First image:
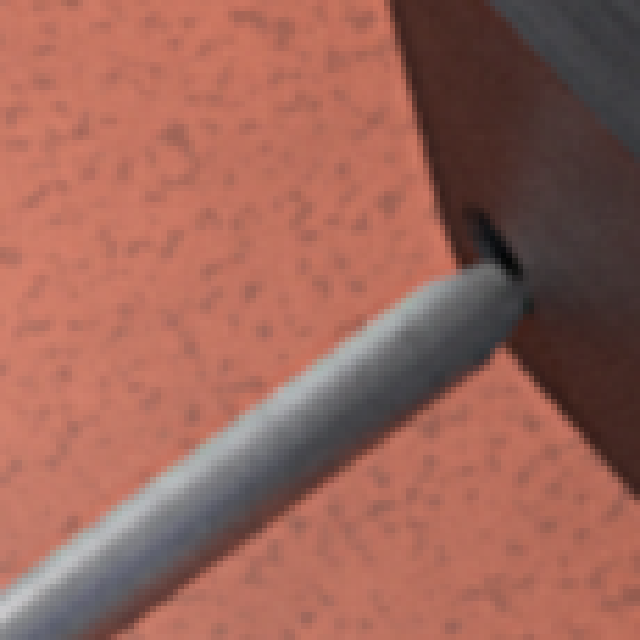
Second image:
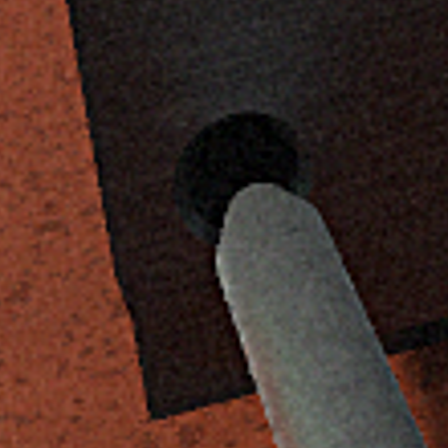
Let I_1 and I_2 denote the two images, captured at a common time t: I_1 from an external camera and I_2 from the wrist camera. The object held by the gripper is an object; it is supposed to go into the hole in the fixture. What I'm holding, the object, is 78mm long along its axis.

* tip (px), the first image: [504, 289]
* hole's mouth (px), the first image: [498, 259]
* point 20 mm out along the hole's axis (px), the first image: [312, 368]
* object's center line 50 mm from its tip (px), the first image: [66, 608]
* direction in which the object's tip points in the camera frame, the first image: [0.69, -0.54, 0.48]
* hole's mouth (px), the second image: [243, 180]
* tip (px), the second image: [258, 216]
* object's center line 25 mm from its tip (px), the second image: [327, 387]
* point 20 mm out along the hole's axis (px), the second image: [263, 316]
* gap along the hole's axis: 0.5 mm
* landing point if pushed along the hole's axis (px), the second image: [258, 213]
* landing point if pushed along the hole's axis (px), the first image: [508, 287]
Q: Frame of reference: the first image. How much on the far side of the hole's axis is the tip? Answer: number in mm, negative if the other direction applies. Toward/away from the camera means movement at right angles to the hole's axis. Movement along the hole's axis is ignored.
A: 2.0
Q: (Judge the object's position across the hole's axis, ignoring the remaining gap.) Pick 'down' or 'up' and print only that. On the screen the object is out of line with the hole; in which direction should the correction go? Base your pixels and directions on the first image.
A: up
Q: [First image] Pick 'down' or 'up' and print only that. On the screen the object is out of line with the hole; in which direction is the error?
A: down
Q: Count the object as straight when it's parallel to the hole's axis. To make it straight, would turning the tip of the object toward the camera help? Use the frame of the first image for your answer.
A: Yes
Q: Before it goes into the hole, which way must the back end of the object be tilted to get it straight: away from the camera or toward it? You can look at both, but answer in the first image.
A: The back end must be tilted 4.1° away from the camera.
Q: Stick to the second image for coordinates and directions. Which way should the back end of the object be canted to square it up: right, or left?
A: It should be canted left.
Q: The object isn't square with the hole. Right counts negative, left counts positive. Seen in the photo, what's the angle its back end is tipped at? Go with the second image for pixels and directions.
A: -6.9°
